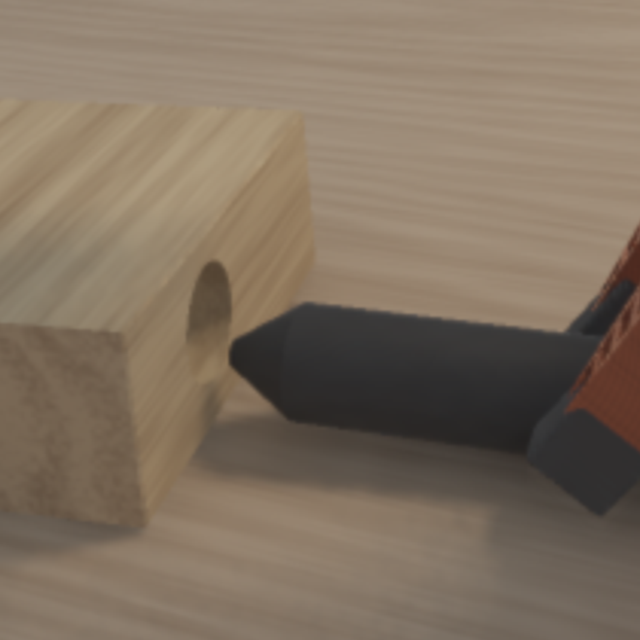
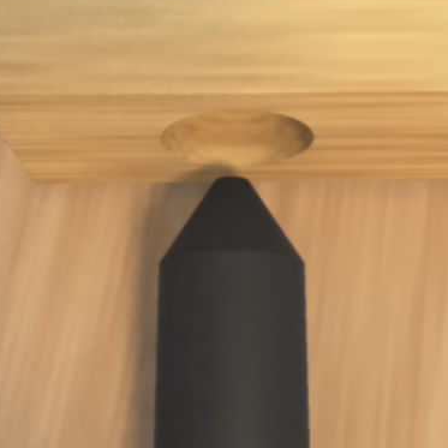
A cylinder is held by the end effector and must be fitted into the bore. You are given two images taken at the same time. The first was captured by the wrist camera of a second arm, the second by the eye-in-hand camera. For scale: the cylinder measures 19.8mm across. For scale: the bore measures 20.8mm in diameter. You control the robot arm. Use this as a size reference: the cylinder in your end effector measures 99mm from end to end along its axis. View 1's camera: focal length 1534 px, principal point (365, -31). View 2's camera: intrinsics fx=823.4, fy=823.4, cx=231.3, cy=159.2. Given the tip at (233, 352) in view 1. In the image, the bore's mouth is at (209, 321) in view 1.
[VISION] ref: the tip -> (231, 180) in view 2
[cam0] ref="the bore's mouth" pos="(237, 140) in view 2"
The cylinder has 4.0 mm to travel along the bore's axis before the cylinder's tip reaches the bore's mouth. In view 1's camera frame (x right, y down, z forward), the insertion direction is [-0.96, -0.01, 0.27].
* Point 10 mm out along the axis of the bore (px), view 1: (265, 325)
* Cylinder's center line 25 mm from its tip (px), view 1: (374, 371)
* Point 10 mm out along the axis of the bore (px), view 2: (238, 211)
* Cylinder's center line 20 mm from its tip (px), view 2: (231, 325)
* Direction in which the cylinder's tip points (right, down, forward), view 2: [0.00, -0.95, 0.30]
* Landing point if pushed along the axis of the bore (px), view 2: (231, 153)
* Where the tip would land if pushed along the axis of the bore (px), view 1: (211, 350)
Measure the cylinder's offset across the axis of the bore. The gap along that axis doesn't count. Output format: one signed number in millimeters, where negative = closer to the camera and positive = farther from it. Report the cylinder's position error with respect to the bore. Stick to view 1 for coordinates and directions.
2
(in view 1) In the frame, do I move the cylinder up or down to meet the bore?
up
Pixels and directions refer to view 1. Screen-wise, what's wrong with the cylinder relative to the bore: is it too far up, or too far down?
It's too far down on the screen.
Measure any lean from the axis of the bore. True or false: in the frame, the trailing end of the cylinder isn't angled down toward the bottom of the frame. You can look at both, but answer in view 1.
False
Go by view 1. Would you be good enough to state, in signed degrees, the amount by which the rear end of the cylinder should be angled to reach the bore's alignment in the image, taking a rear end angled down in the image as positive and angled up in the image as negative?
-2°
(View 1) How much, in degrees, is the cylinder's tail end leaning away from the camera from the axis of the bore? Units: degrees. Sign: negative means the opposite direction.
1
